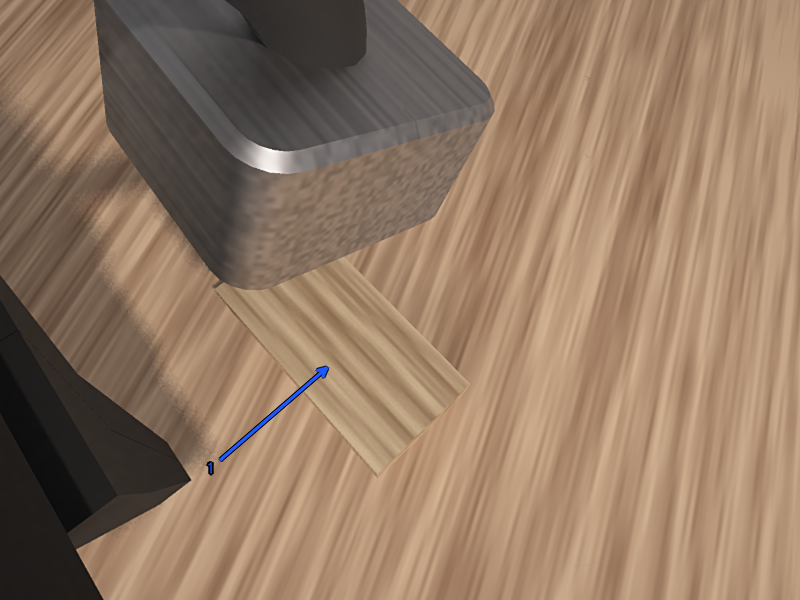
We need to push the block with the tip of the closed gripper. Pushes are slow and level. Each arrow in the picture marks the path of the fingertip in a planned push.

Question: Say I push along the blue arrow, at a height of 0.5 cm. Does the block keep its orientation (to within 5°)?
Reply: Yes.
